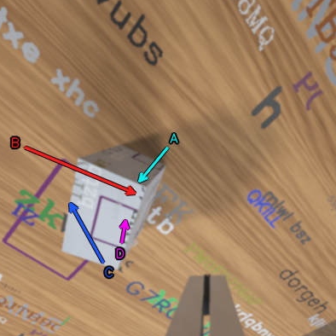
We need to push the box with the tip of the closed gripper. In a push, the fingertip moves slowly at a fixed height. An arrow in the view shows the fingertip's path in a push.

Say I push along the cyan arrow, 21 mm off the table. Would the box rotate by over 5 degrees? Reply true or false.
false
